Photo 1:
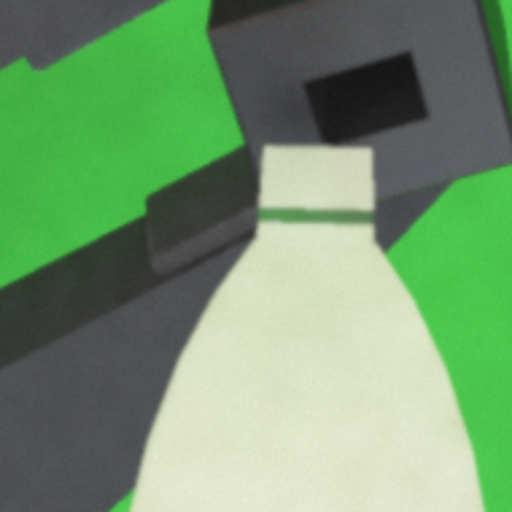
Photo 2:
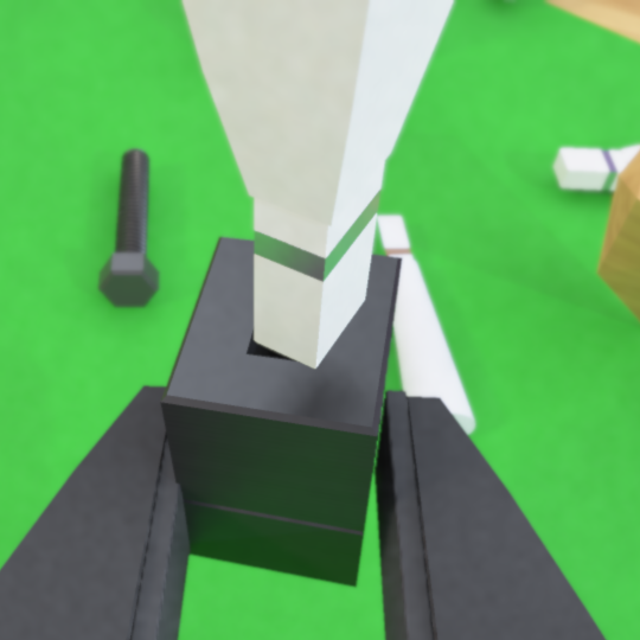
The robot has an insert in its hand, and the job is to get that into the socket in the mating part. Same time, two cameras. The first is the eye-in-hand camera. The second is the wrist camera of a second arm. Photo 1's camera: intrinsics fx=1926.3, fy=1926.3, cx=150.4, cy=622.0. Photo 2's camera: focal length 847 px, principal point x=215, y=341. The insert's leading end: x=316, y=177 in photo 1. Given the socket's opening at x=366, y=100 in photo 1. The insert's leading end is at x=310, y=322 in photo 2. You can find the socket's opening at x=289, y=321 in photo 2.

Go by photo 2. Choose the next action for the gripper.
Twist the insert 19° counterclockwise, as seen from its tail end. Shift the insert 1.5 mm left and 4.3 mm to the far side. Then guide it straight in.
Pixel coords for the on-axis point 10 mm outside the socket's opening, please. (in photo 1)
x=365, y=169
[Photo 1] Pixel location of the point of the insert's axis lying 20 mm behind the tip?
x=311, y=346
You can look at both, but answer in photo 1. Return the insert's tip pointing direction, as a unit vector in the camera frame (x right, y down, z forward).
[0.08, -0.66, 0.74]
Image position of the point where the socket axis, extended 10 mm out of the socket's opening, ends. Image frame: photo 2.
x=289, y=219
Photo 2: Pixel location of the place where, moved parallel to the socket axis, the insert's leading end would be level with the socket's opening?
x=309, y=366
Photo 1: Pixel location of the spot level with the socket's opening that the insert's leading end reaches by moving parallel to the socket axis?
x=318, y=145
